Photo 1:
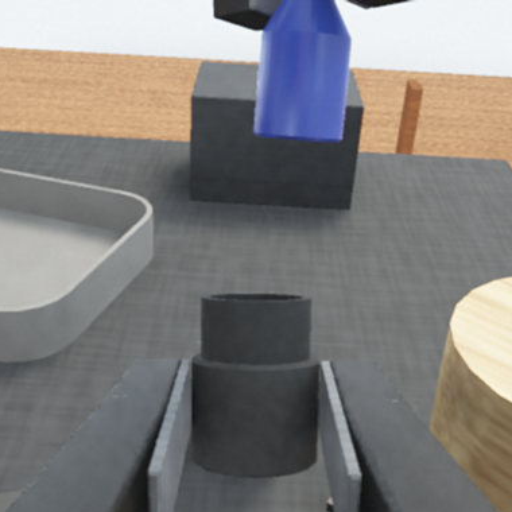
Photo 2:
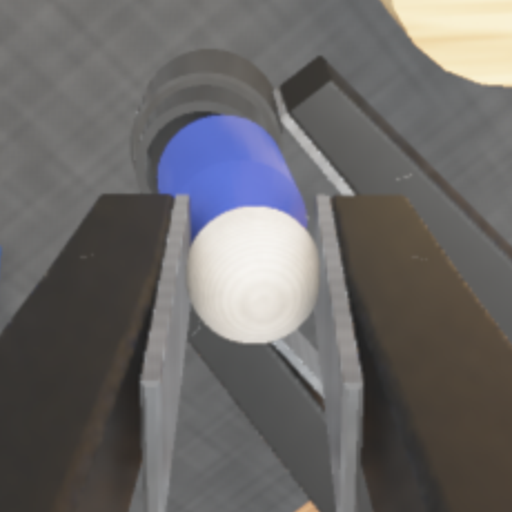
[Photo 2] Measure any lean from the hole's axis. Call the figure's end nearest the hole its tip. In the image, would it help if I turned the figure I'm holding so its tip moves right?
Yes
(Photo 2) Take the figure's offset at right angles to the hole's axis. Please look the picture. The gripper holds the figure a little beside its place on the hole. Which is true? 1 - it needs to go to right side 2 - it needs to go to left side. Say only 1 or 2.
2
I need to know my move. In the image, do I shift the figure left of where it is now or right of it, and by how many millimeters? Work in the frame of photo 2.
Left of it, 2.0 mm
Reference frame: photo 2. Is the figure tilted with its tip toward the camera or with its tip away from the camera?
It's tilted 3° with its tip toward the camera.
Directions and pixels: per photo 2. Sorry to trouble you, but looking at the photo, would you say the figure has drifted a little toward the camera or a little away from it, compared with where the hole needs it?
toward
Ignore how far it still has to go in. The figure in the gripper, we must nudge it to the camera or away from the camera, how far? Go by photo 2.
Away from the camera, 6.5 mm.
